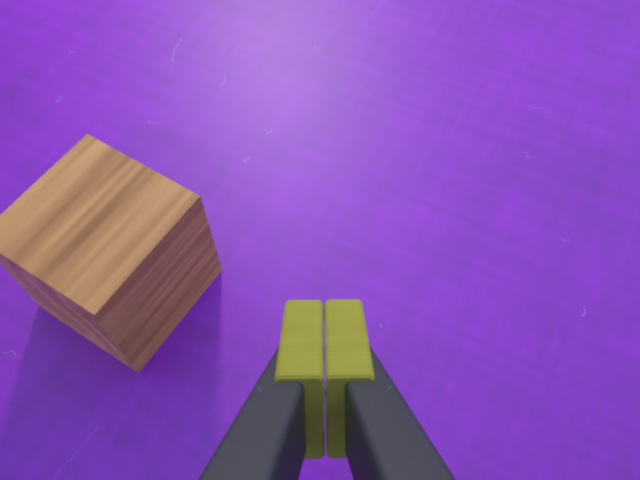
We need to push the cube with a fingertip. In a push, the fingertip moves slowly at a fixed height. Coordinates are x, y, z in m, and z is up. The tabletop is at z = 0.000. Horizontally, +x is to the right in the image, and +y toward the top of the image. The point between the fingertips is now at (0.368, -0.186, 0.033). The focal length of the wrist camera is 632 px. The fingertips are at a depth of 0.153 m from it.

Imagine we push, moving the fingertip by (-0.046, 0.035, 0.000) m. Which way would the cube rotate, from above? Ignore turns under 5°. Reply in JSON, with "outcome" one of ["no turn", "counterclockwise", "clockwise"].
{"outcome": "counterclockwise"}

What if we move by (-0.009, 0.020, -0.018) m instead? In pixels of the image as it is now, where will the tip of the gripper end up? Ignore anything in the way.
(291, 292)

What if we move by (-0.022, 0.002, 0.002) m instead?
(235, 324)

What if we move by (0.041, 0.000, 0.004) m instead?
(497, 325)

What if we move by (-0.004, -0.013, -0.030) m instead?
(308, 422)

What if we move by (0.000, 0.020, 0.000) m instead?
(323, 261)
